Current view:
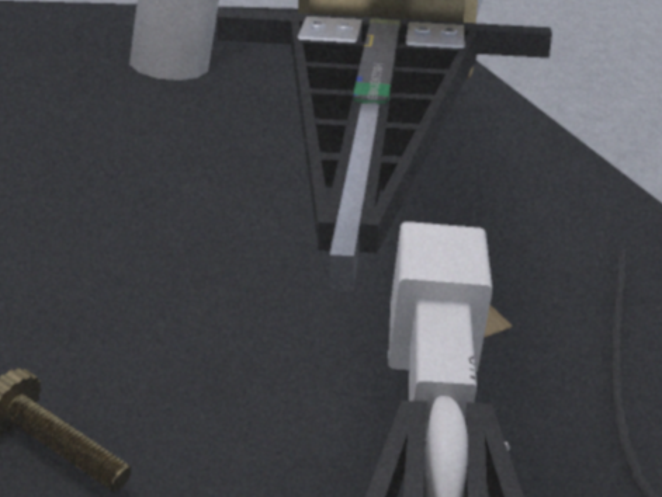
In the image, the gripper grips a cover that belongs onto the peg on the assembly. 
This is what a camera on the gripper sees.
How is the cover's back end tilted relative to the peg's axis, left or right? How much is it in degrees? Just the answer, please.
2° right
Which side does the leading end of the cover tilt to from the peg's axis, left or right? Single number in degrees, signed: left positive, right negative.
+2
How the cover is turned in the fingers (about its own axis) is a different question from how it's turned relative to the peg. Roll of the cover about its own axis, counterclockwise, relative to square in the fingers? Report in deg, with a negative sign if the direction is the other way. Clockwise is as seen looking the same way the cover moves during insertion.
-5
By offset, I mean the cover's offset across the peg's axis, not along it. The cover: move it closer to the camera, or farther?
Farther
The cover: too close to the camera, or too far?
Too close
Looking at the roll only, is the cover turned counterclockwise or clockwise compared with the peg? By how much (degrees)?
4° clockwise
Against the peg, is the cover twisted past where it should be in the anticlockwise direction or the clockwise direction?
clockwise
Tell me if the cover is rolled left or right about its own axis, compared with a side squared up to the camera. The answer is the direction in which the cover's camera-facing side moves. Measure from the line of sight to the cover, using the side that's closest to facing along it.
right
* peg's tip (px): (341, 272)
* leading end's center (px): (437, 267)
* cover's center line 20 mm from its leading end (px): (439, 344)
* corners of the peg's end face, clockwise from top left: (330, 254), (353, 255), (353, 290), (329, 289)
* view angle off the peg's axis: 39°
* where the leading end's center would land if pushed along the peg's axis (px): (437, 265)
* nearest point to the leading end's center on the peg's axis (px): (341, 274)
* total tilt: 2°
